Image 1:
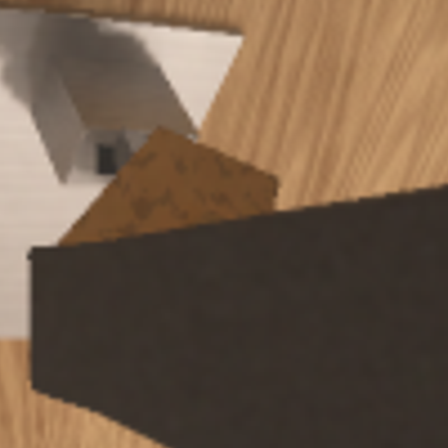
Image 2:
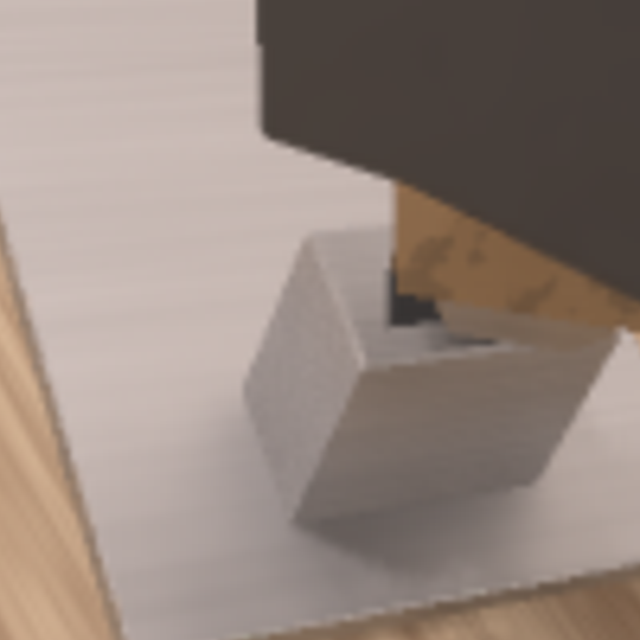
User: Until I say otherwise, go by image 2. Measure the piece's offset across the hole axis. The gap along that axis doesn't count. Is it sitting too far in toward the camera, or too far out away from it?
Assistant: Too far in toward the camera
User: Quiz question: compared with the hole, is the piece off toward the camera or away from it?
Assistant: Toward it
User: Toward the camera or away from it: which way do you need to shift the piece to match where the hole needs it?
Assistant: Away
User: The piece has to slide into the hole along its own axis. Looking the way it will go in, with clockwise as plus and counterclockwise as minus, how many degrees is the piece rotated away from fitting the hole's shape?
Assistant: +19°
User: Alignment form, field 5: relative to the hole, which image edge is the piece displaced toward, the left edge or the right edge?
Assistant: Right edge
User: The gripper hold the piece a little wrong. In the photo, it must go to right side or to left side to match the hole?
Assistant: Left side
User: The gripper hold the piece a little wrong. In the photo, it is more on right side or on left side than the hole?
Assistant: Right side
